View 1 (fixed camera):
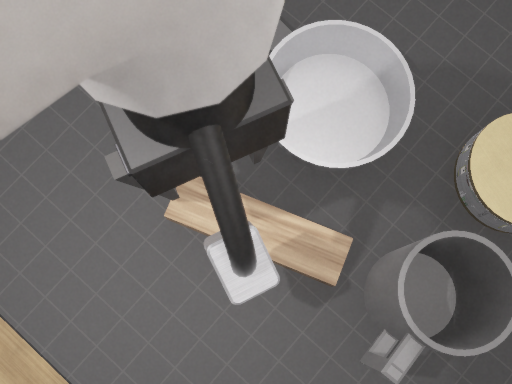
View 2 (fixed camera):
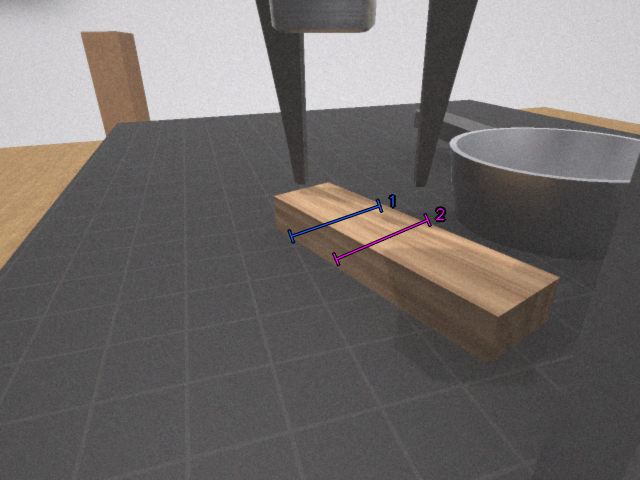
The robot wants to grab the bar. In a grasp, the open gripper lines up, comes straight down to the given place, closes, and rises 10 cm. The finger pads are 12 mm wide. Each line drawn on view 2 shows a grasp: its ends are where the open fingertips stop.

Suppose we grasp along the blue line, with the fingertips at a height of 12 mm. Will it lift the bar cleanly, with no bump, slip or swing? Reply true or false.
true
